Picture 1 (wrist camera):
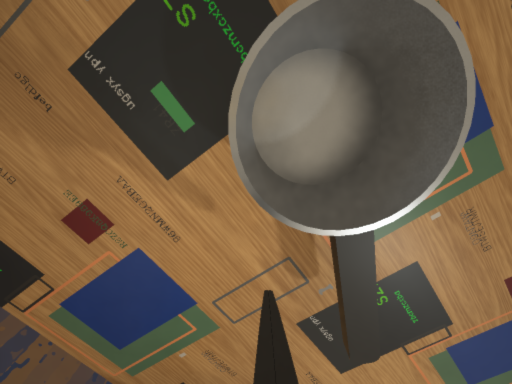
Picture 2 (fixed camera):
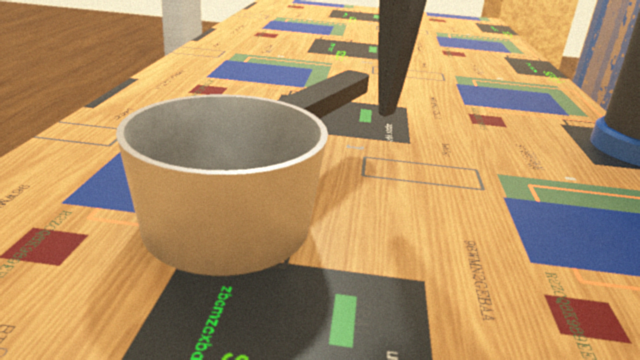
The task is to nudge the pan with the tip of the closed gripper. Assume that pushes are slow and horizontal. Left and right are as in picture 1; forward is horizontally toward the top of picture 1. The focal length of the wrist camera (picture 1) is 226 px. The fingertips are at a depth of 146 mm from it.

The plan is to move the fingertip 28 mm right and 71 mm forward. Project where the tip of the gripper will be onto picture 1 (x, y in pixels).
[321, 192]

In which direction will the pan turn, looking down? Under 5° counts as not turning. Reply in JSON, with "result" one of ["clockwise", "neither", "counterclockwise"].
{"result": "neither"}

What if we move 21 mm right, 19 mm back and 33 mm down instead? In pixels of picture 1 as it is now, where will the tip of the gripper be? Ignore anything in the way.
[291, 282]

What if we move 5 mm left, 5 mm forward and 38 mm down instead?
[259, 253]
